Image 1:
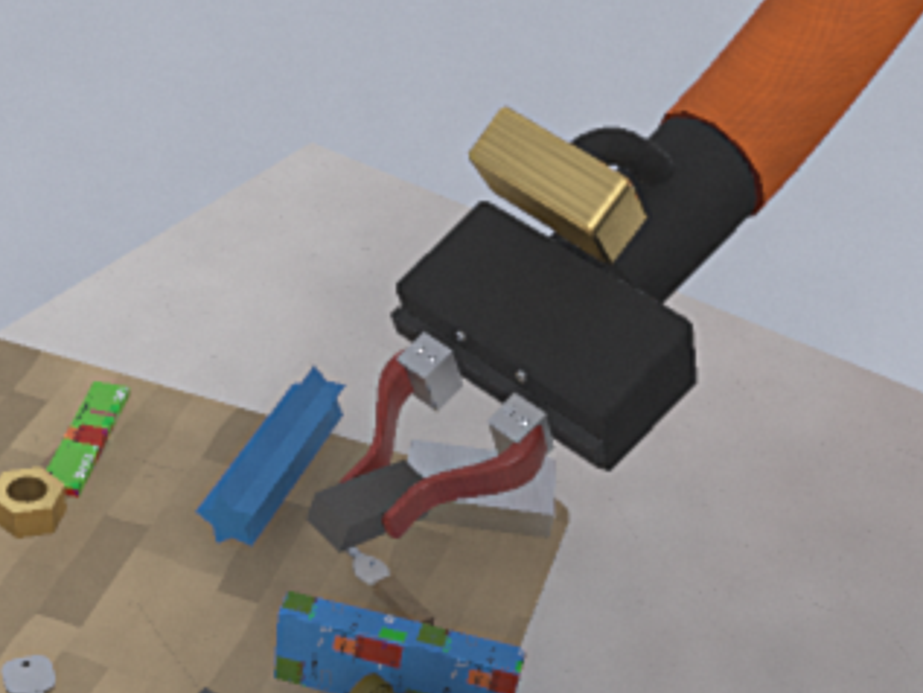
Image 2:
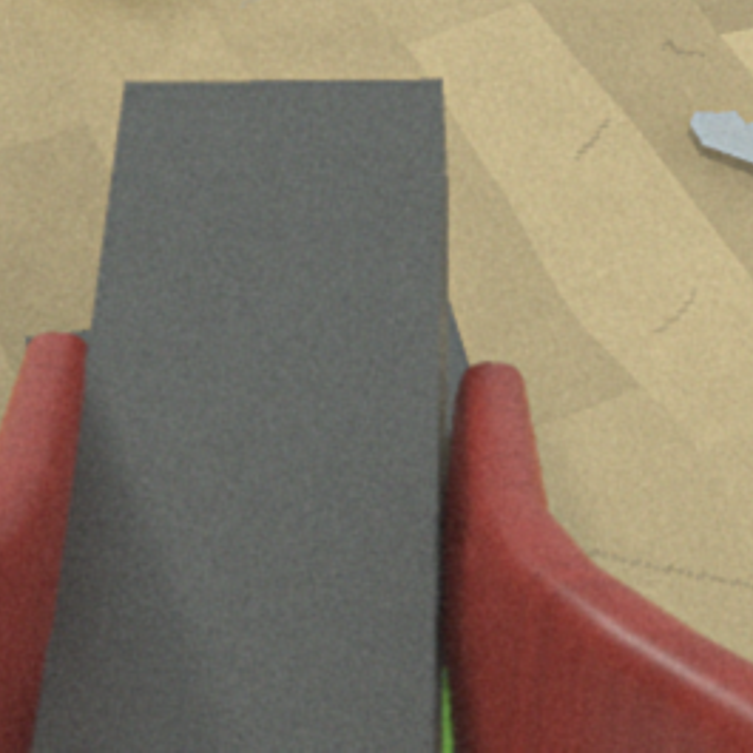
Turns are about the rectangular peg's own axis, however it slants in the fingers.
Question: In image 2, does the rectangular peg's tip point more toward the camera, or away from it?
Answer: away

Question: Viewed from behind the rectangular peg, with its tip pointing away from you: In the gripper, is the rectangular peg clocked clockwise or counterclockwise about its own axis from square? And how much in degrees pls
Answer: 7° counterclockwise
